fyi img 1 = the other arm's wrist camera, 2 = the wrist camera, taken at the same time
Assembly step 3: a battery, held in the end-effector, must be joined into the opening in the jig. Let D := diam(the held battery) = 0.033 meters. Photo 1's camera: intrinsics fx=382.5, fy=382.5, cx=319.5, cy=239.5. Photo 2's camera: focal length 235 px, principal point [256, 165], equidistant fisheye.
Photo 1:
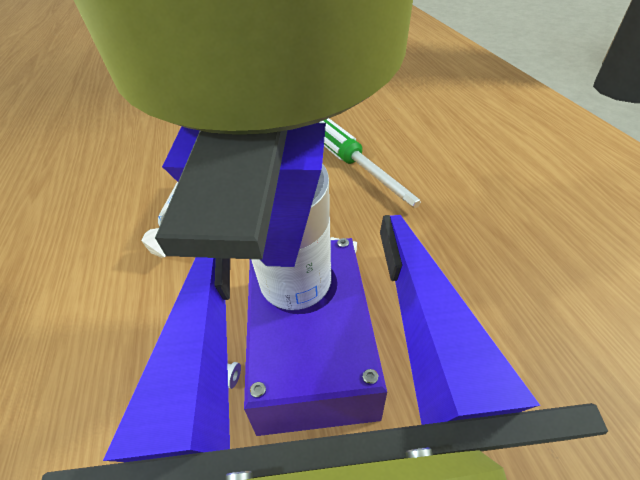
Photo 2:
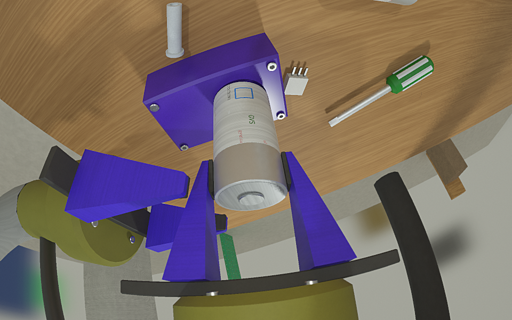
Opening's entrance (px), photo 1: [301, 283]
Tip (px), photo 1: [295, 277]
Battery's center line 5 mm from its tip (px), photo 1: [294, 271]
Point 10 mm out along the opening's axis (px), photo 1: [299, 269]
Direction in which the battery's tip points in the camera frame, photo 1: [0.03, 0.61, 0.79]
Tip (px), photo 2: [241, 103]
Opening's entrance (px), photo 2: [240, 101]
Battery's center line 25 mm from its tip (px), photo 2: [244, 135]
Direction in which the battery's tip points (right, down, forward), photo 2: [-0.11, -0.84, 0.53]
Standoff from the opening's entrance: 4.5 mm
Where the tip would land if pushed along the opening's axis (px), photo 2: [239, 98]
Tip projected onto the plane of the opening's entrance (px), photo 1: [296, 284]
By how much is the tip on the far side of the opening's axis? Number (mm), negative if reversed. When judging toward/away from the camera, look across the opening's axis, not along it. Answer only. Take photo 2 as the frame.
-2.5
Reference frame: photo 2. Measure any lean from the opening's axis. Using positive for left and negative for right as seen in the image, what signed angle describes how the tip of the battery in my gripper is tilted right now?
-6.9°
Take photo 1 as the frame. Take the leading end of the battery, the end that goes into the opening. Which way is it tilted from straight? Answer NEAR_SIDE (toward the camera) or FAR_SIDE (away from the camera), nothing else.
FAR_SIDE
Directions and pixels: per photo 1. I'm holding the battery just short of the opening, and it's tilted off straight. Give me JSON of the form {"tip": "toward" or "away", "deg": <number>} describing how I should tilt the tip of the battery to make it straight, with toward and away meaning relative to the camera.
{"tip": "toward", "deg": 6.9}
